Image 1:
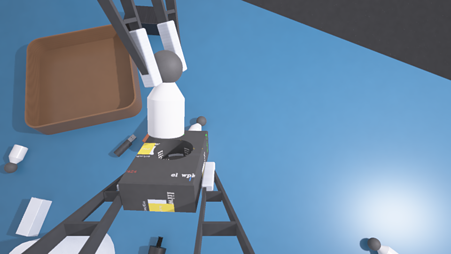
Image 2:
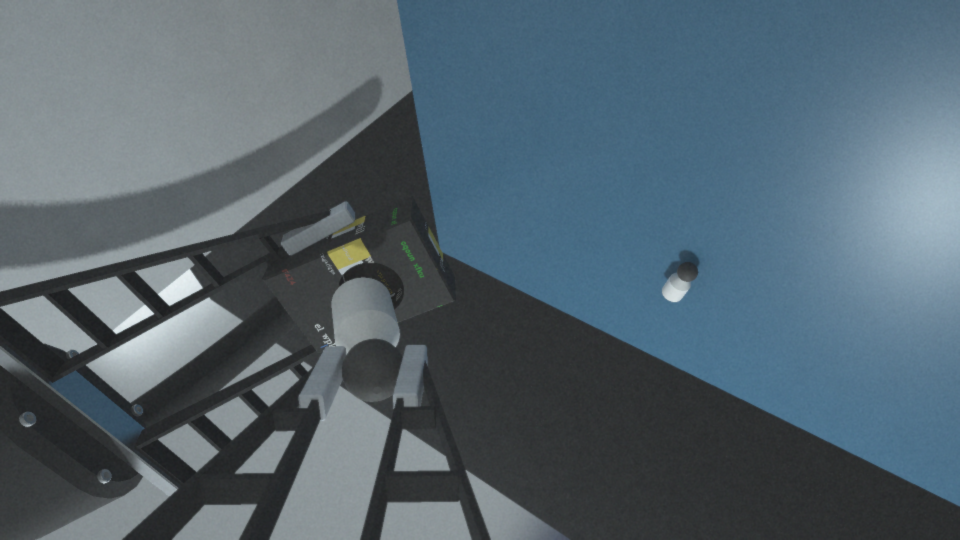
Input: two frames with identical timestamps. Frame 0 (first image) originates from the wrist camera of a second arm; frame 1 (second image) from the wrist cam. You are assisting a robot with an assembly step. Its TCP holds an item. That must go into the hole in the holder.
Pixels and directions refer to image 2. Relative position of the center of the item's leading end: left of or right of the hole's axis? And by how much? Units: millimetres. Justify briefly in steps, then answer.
Leading end at [361, 302], hole at [371, 290]
Gap along the axis ≈ 10.2 mm
Pushed straight in, it lands at [364, 285]
Its miss has a component of 7.6 px left
Scale that way ≈ 3.0 px/mm
Offset = 7.6 / 3.0 = 2.5 mm
So: Left, 2.5 mm
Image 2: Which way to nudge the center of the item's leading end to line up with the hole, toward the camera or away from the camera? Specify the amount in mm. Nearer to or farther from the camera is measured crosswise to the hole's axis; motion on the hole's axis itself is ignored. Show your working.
Image 2: leading end at [361, 302], hole at [371, 290]
Image 1: leading end at [166, 133], hole at [173, 149]
Let g be the gap along the axis, d the offset away from image 2's camera, and s the offset to the right in image 2
s ≈ -2.5 mm
In image 2 it looks 4.4 mm out along the axis: 0.56 g + 0.83 d + 0.01 s = 4.4
In image 1 it looks 8.6 mm out along the axis: 0.87 g - 0.39 d + 0.3 s = 8.6
Solving: g = 10.1 mm, d = -1.5 mm
So: Away, 1.5 mm
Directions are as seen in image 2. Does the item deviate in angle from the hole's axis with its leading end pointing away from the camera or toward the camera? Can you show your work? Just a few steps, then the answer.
Leading end at [361, 302]
30 mm back along its center line: [371, 359]
If it were straight, that would be at [350, 363]
The difference has a component of 6.4 px toward the camera
At about 2.75 px/mm, that's 6.4 / 2.75 = 2.3 mm
Its rear end leans asin(2.3 / 30) = 4° that way, so its leading end points away from the camera
So: Away
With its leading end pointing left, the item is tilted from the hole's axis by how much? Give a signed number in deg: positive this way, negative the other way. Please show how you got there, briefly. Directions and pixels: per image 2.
Leading end at [361, 302]
30 mm back along its center line: [371, 359]
If it were straight, that would be at [350, 363]
The difference has a component of 20.4 px right
At about 3.64 px/mm, that's 20.4 / 3.64 = 5.6 mm
Its rear end leans asin(5.6 / 30) = 11° that way, so its leading end points left
So: 11
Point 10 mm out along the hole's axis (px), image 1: [171, 133]
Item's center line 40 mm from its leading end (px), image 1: [166, 57]
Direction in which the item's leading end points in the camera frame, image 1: [-0.05, 0.97, 0.25]
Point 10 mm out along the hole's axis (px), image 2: [368, 307]
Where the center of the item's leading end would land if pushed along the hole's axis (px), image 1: [168, 150]
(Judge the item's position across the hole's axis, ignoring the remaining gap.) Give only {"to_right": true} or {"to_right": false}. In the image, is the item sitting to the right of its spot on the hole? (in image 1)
{"to_right": false}
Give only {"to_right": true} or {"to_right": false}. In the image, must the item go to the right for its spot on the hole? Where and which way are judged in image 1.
{"to_right": true}
